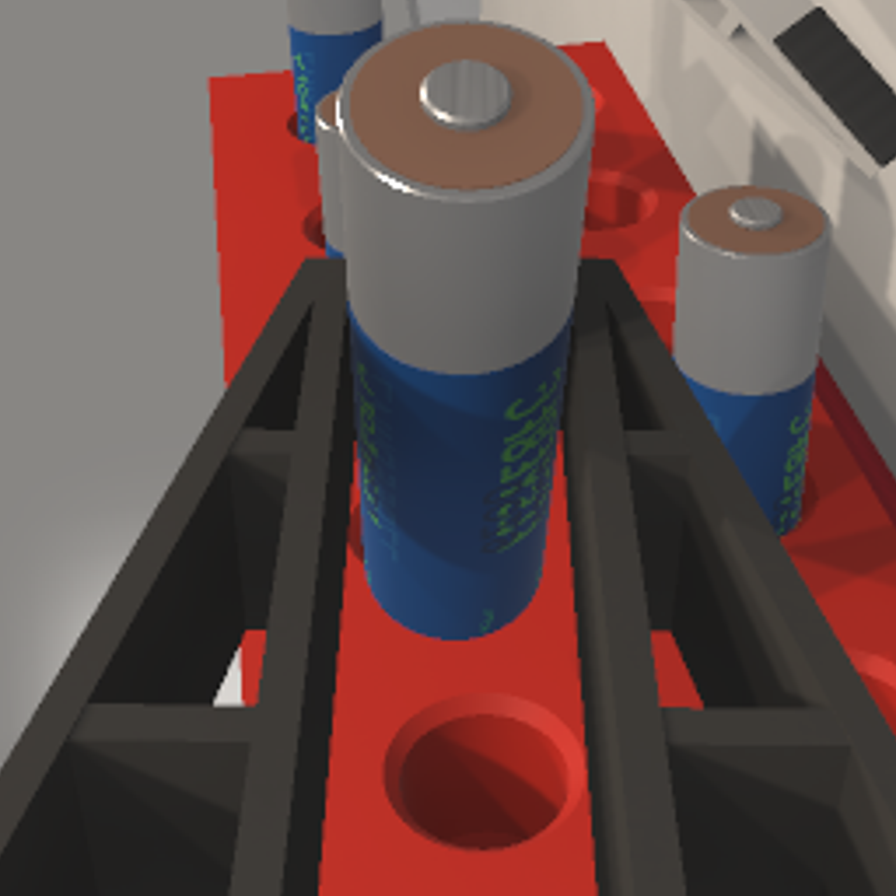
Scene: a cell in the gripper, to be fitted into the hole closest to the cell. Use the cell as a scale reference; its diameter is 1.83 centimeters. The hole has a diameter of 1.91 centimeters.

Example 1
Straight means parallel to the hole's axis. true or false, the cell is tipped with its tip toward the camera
false
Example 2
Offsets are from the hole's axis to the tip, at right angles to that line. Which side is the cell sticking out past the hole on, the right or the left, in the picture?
left
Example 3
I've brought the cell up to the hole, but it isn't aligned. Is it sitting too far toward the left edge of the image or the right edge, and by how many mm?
The left edge, 2 mm
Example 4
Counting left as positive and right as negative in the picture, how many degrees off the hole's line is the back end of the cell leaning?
-2°
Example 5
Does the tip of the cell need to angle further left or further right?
Further right
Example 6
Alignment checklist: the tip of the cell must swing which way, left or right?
right
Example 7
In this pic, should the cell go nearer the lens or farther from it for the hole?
Nearer
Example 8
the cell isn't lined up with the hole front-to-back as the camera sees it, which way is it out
back, away from the camera
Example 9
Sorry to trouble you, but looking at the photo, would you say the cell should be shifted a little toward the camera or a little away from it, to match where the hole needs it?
toward
